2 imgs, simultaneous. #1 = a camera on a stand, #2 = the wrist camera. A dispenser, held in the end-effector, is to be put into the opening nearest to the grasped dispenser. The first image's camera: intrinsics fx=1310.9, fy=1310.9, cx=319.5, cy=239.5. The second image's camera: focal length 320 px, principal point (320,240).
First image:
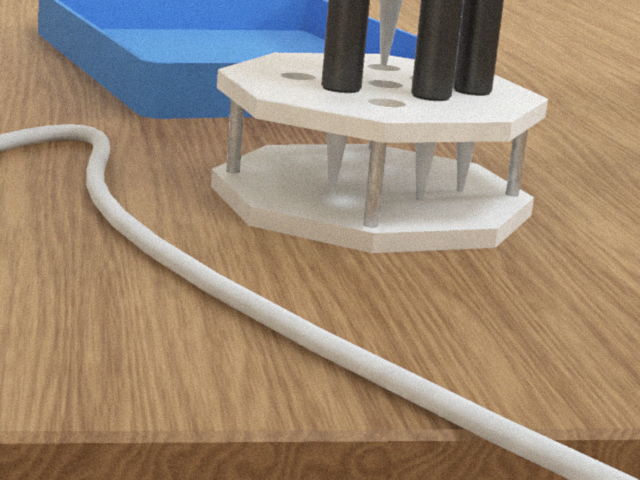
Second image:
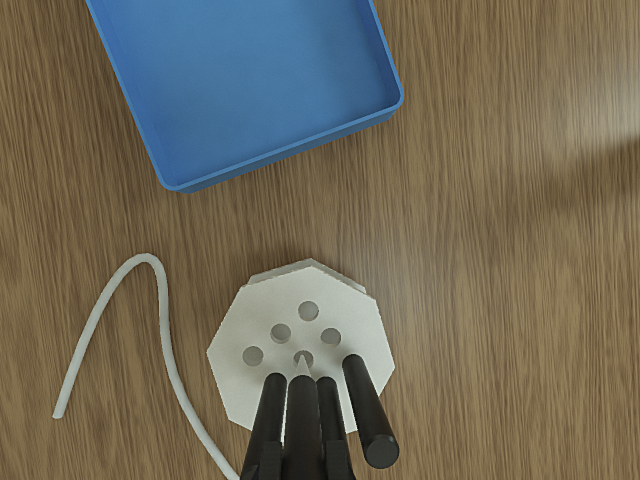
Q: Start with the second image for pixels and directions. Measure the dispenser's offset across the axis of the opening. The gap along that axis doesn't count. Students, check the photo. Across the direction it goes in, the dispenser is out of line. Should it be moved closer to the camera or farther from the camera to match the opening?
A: Farther
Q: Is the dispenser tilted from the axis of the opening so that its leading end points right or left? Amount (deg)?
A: 1° left
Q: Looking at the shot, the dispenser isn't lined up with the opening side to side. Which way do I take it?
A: Right
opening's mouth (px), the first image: (385,84)
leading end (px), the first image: (383,65)
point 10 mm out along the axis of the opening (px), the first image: (388,56)
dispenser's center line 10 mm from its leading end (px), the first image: (386,37)
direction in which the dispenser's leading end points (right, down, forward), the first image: [-0.10, 0.95, 0.30]
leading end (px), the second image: (302,356)
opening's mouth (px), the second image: (303,360)
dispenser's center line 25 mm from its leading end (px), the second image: (302,376)
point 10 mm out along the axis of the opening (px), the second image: (303,367)
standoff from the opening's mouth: 5.8 mm
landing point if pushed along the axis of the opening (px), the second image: (302,352)
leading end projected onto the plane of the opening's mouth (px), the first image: (381,81)
